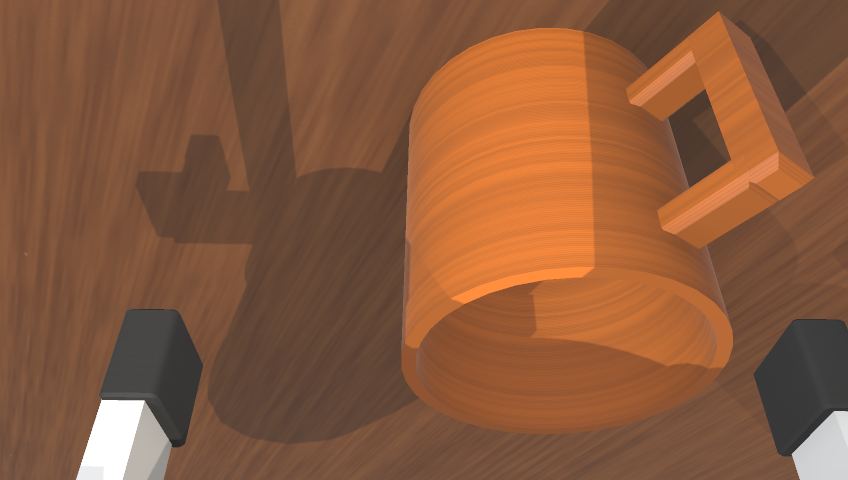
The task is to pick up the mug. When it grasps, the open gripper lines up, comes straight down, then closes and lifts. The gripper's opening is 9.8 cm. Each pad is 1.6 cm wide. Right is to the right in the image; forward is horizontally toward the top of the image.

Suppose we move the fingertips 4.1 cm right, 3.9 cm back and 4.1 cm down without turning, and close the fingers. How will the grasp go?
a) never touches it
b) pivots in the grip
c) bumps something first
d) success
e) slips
c
